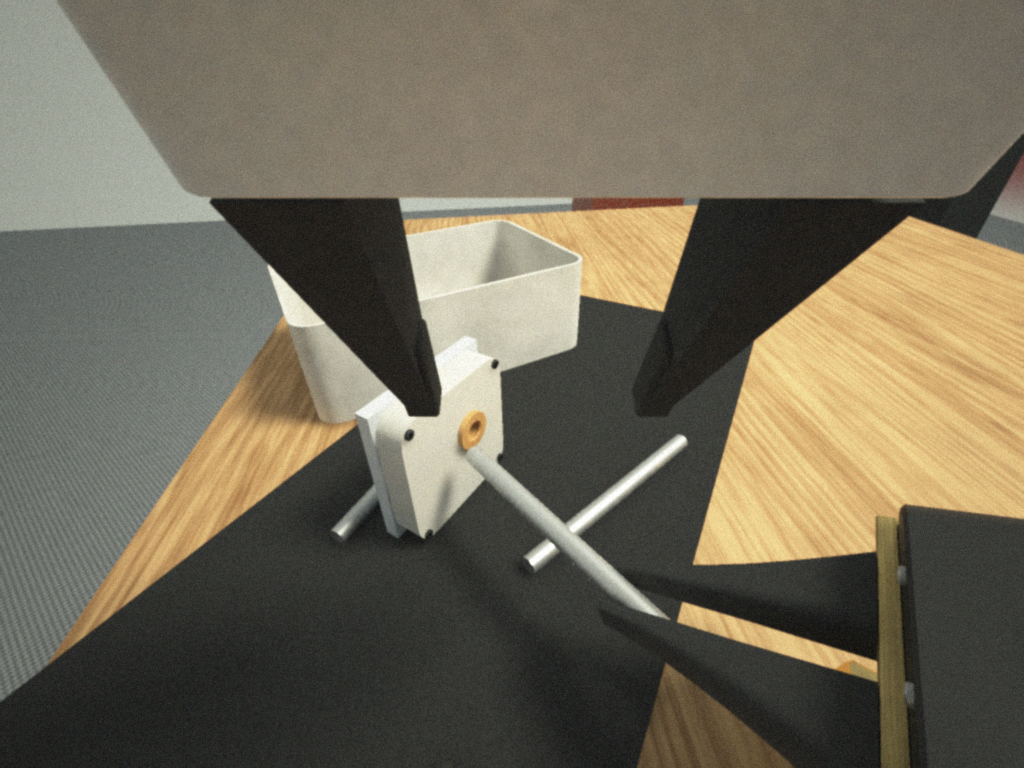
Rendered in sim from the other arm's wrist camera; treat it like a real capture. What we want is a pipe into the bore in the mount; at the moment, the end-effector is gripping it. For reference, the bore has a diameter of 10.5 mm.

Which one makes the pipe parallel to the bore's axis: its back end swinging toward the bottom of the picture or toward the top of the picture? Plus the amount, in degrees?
Up, 14.3°
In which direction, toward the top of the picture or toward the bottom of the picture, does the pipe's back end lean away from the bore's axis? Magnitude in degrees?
Down, 14.3°
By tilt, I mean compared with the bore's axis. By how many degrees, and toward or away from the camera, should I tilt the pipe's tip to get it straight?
12.7 degrees, toward the camera.
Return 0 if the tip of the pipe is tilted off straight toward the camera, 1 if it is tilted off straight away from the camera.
1
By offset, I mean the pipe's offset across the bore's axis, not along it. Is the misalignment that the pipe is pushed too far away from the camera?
No
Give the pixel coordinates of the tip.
[473, 453]
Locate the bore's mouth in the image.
[474, 430]
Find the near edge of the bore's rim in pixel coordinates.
[470, 428]
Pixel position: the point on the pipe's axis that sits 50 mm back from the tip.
[537, 514]
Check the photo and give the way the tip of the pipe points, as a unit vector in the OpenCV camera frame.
[-0.62, -0.44, 0.65]
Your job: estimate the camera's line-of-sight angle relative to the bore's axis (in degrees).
61.1°
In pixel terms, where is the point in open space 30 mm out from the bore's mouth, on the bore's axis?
[521, 450]
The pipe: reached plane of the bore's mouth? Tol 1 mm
No
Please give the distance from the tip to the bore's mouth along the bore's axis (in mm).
10.0 mm
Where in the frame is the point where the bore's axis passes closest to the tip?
[490, 437]
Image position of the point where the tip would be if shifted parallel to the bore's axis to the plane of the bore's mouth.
[457, 447]
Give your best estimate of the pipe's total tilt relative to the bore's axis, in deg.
19.0°
